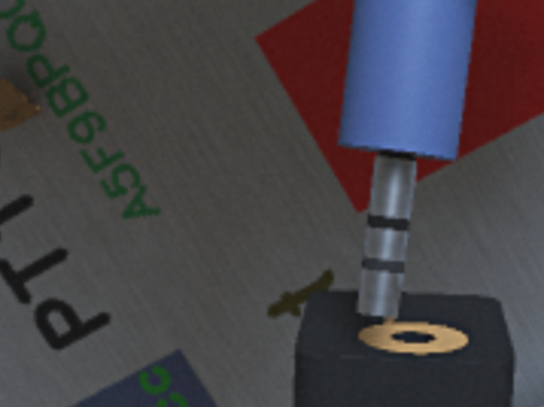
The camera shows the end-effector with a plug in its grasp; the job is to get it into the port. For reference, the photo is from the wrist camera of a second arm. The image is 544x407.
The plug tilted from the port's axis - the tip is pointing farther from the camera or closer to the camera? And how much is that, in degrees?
closer, 11°

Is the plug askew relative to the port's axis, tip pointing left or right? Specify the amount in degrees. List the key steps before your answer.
Tip at x=376, y=320
20 mm back along its center line: x=406, y=78
If it were straight, that would be at x=384, y=76
The difference has a component of 21.3 px right
At about 12.39 px/mm, that's 21.3 / 12.39 = 1.7 mm
Its back end leans asin(1.7 / 20) = 5° that way, so its tip points left
So: left, 5°

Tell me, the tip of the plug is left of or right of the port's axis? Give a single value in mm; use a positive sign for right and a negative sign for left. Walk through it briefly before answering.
Tip at x=376, y=320, port at x=413, y=337
Gap along the axis ≈ 2.5 mm
Pushed straight in, it lands at x=375, y=349
Its miss has a component of 37.5 px left
Scale that way ≈ 11.58 px/mm
Offset = 37.5 / 11.58 = 3.2 mm
So: -3.2

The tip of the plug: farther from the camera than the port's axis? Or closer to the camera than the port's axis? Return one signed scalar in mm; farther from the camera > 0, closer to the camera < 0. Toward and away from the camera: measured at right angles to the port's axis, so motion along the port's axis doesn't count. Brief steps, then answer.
Tip at x=376, y=320, port at x=413, y=337
Gap along the axis ≈ 2.5 mm
Pushed straight in, it lands at x=375, y=349
Its miss has a component of 13.0 px closer to the camera
Scale that way ≈ 3.18 px/mm
Offset = 13.0 / 3.18 = 4.1 mm
So: -4.1

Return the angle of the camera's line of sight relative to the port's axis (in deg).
74°

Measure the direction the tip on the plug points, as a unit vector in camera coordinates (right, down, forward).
[-0.13, 0.98, 0.15]
